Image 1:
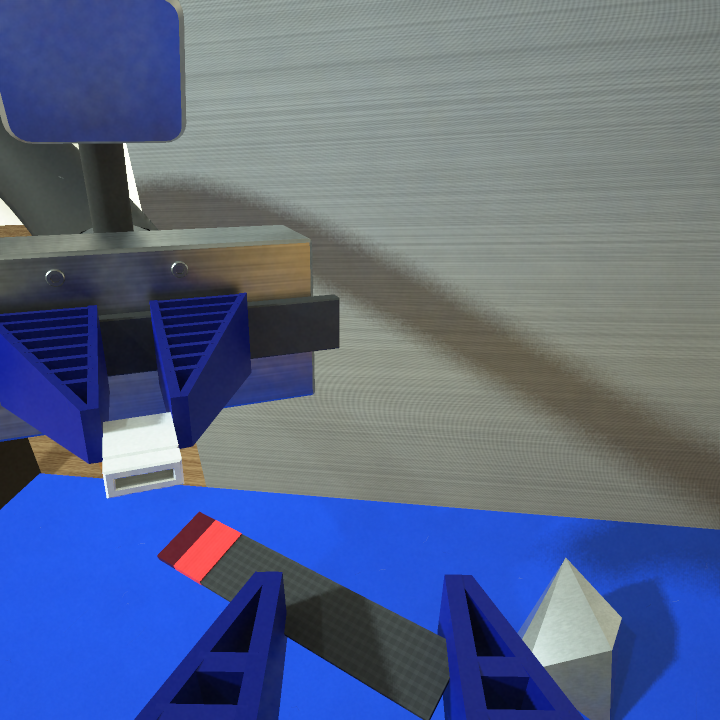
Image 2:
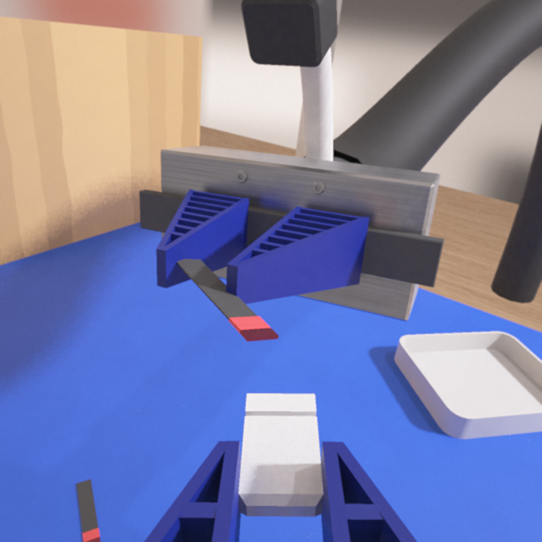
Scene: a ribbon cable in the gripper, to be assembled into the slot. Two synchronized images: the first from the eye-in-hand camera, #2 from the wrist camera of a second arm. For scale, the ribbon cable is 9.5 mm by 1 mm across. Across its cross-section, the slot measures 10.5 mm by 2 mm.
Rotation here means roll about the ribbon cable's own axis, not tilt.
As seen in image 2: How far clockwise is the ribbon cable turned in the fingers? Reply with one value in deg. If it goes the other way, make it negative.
19.2
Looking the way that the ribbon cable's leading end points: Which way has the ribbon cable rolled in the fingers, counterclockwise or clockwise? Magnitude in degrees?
19.2° counterclockwise
